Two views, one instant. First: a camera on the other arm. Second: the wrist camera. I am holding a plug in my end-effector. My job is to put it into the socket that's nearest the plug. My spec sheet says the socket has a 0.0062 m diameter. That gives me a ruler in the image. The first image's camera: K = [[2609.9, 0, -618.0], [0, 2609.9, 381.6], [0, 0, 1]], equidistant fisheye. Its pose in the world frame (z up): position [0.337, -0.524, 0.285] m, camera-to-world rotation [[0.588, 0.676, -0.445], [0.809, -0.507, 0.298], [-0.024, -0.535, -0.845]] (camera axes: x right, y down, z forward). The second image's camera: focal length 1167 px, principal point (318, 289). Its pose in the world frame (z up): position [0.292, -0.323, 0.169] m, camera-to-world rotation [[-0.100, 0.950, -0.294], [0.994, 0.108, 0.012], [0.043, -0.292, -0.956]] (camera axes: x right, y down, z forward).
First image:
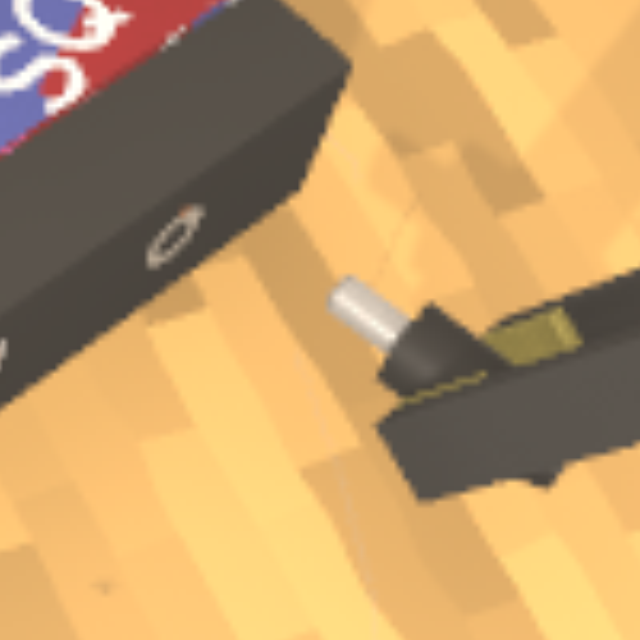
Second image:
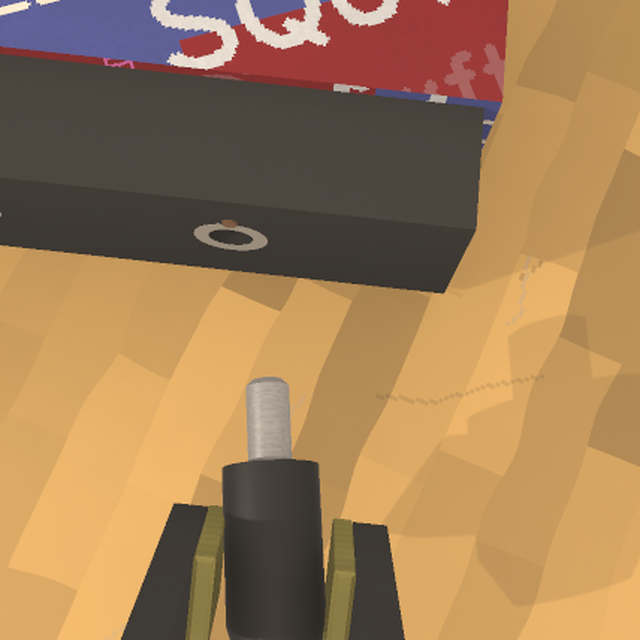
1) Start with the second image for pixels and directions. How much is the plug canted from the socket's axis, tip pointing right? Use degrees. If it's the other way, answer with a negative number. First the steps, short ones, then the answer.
Tip at (267, 380)
30 mm back along its center line: (276, 625)
If it were straight, that would be at (238, 624)
The difference has a component of 37.7 px right
At about 8.34 px/mm, that's 37.7 / 8.34 = 4.5 mm
Its rear end leans asin(4.5 / 30) = 9° that way, so its tip points left
Answer: -9
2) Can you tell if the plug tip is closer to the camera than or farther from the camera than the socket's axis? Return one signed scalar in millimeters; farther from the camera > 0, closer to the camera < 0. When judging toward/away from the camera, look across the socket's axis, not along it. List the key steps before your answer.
The second image: tip at (267, 380), socket at (230, 237)
The first image: tip at (335, 289), socket at (173, 237)
Let g be the gap along the axis, d the offset away from the second image's camera, and s the offset to the right in the second image
s ≈ 7.0 mm
In the second image it looks 17.4 mm out along the axis: 0.94 g + 0.33 d - 0.01 s = 17.4
In the first image it looks -9.6 mm across the axis (down is positive): 0.62 d - 0.79 s = -9.6
Solving: g = 20.9 mm, d = -6.6 mm
Answer: -6.6
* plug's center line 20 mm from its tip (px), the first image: (460, 383)
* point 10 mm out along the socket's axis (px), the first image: (227, 288)
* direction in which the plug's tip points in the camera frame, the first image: [-0.70, -0.60, 0.39]
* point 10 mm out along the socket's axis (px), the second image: (221, 306)
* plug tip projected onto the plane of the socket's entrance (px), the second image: (284, 227)
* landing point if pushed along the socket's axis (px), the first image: (222, 182)
